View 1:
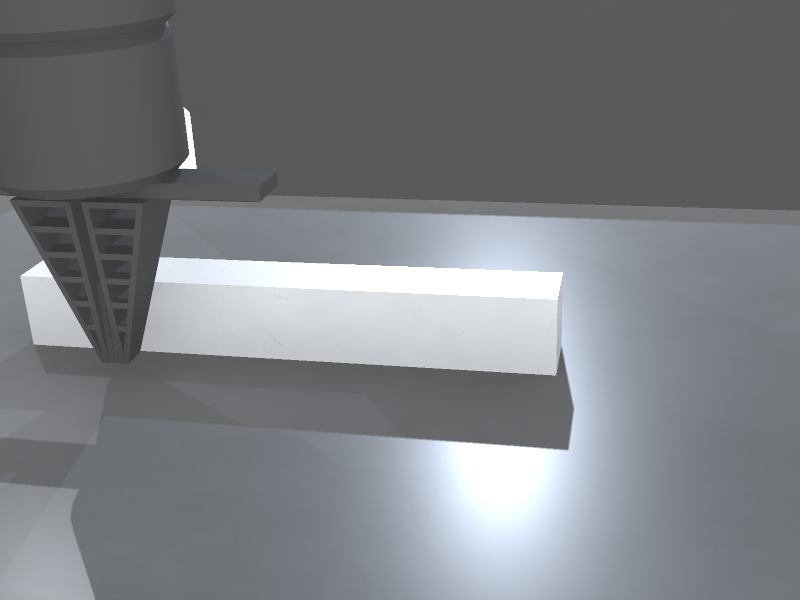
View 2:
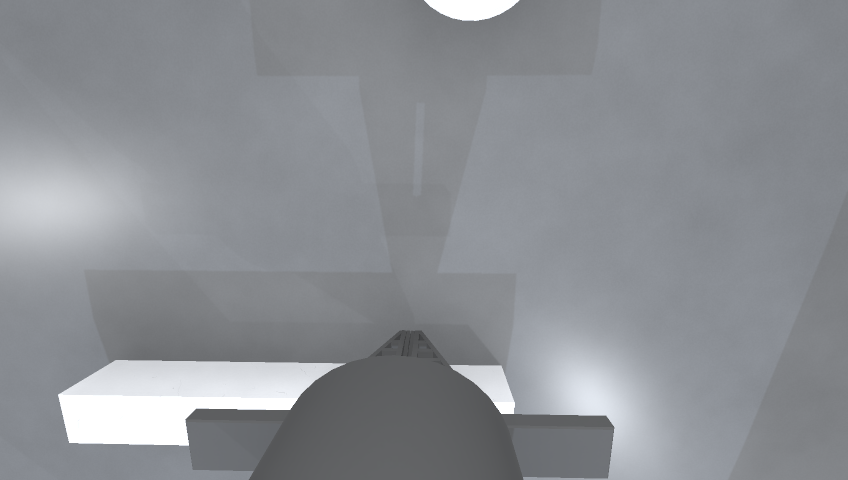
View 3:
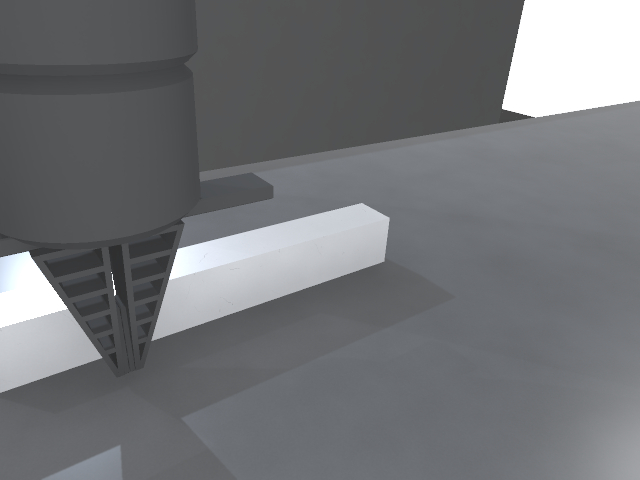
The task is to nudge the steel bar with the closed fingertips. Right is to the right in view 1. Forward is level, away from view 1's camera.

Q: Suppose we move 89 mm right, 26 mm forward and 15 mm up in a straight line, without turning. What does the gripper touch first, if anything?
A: The steel bar
